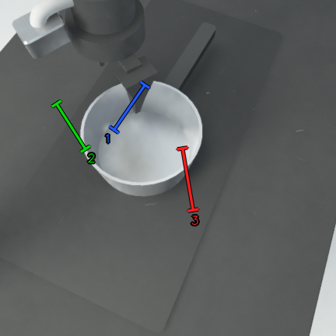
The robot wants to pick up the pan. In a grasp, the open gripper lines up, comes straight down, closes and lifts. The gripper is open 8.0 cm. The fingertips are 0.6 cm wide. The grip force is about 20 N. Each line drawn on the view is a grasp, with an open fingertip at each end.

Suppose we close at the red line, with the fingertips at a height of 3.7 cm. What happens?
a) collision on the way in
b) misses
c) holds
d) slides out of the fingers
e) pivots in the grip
e
